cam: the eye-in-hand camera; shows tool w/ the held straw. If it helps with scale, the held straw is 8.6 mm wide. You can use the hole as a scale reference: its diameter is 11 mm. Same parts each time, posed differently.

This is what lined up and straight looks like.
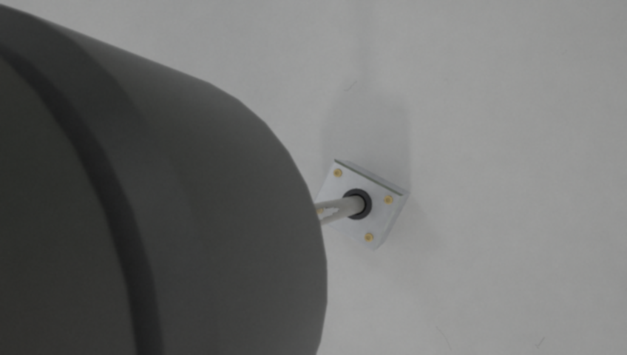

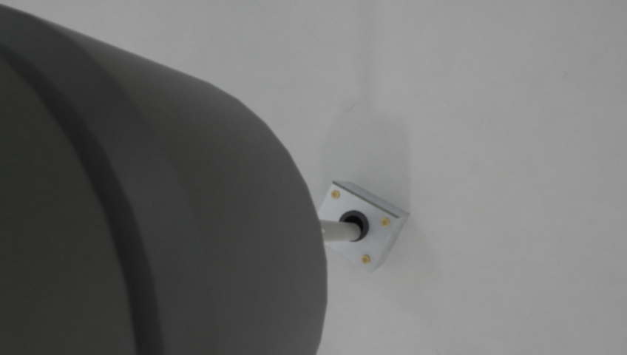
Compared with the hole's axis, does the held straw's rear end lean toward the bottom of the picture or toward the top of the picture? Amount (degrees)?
4 degrees up

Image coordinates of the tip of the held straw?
(351, 232)

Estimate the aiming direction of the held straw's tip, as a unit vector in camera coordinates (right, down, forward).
[0.28, 0.12, 0.95]

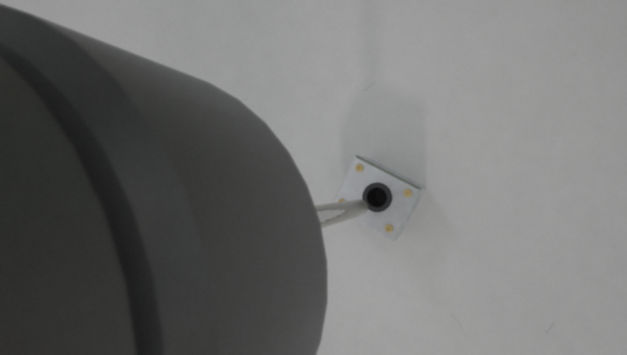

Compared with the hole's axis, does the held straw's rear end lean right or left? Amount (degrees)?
1 degree left

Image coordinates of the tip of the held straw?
(359, 207)

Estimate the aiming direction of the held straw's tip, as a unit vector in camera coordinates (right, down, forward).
[0.31, 0.01, 0.95]

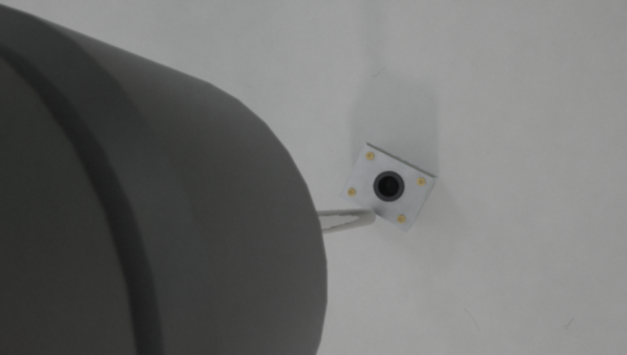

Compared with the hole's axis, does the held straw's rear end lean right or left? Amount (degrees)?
3 degrees left

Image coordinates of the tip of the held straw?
(367, 216)

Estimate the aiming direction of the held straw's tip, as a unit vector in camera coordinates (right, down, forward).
[0.34, 0.05, 0.94]

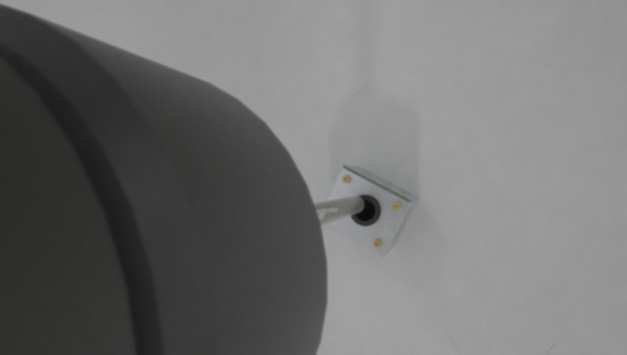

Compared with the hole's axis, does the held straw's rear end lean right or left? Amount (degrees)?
1 degree right

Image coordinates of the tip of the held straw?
(355, 204)

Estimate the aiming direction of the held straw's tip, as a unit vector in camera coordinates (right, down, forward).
[0.30, 0.00, 0.96]

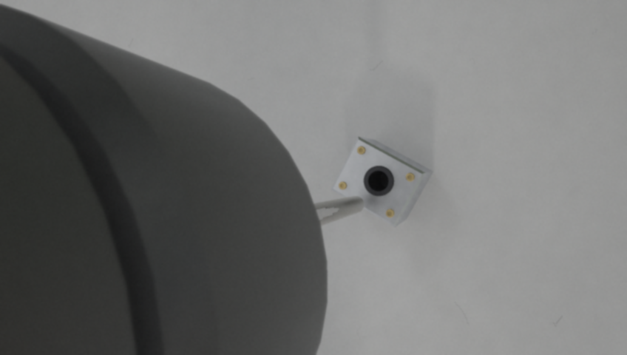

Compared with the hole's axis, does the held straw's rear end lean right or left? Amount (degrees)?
4 degrees right

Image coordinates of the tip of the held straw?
(355, 204)

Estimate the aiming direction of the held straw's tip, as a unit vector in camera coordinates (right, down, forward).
[0.30, 0.00, 0.96]

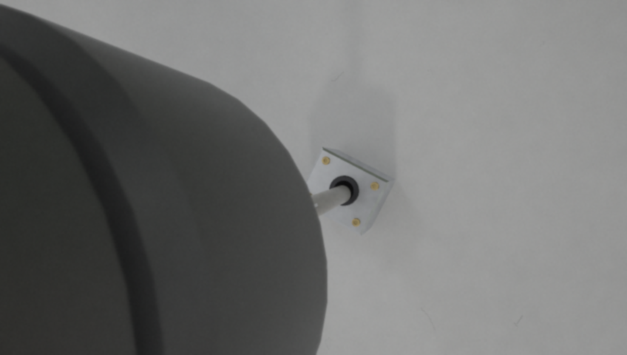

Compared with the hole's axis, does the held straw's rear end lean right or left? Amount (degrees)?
2 degrees right

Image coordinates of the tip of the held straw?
(342, 194)

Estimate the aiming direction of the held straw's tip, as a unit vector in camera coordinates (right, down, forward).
[0.24, -0.04, 0.97]

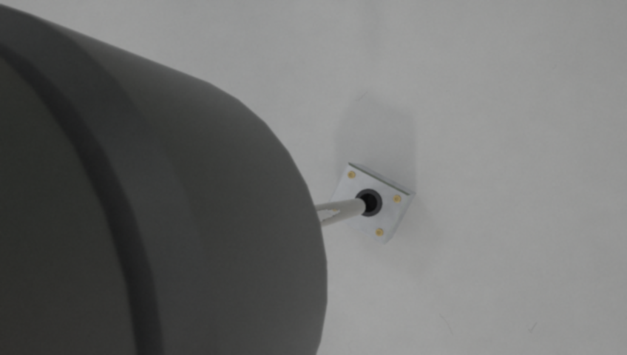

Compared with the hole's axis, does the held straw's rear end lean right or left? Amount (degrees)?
0 degrees

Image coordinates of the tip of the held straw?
(356, 206)

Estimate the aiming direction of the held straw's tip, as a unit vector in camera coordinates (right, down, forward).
[0.30, 0.01, 0.95]
